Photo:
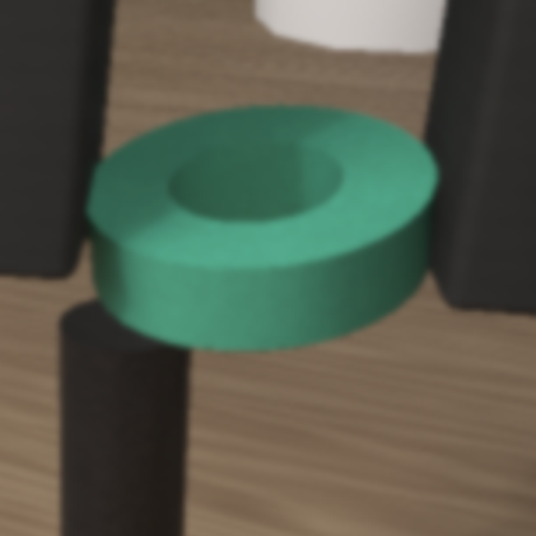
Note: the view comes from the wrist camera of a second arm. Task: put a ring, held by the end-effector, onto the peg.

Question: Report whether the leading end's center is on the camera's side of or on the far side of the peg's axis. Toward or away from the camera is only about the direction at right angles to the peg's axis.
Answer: Camera's side
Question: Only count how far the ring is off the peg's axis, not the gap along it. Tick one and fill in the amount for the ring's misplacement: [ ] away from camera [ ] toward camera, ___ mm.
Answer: Toward camera, 8 mm
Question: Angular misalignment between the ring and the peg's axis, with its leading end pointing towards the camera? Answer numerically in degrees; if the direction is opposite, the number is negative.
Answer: -8
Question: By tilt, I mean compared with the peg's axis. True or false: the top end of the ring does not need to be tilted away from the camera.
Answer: False
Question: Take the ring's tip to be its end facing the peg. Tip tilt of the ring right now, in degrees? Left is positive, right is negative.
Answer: -4°
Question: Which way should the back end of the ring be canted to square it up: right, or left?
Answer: It should be canted right.
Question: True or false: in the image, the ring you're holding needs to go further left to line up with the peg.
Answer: True
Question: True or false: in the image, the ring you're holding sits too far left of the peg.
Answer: False
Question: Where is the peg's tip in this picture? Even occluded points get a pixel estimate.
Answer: (125, 322)
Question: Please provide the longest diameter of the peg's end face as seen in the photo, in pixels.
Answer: 135 px
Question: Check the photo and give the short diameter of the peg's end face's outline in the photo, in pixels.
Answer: 56 px
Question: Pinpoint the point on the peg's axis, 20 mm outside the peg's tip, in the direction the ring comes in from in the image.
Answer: (129, 79)
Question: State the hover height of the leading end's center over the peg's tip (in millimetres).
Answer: 9 mm
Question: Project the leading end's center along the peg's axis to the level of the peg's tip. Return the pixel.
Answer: (249, 370)
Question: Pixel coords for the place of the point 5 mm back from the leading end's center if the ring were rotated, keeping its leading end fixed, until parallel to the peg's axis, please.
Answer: (260, 198)
